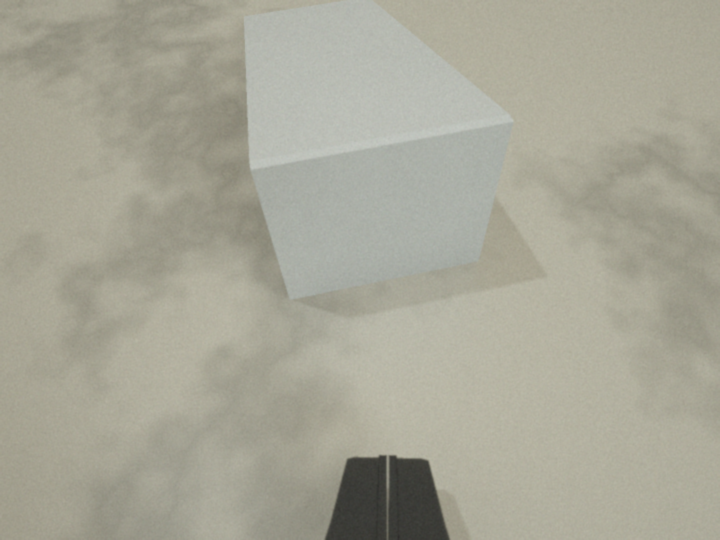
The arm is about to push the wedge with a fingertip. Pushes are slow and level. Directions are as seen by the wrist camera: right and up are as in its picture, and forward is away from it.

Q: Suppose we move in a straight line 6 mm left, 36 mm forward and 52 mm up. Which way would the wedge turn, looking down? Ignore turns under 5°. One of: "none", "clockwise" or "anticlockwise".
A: none
